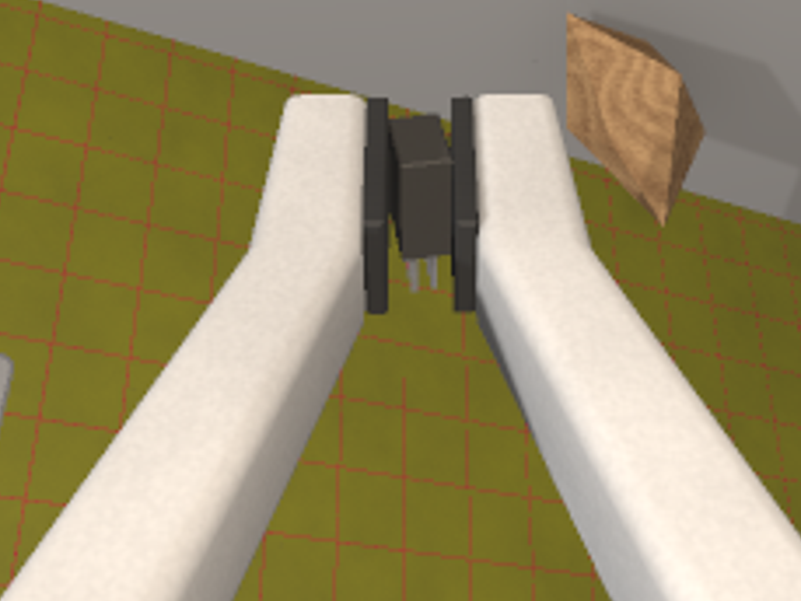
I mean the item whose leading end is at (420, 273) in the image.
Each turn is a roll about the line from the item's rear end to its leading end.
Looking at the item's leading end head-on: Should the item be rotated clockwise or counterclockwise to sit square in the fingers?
counterclockwise

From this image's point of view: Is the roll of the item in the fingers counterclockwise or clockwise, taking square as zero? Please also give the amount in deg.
counterclockwise, 10°
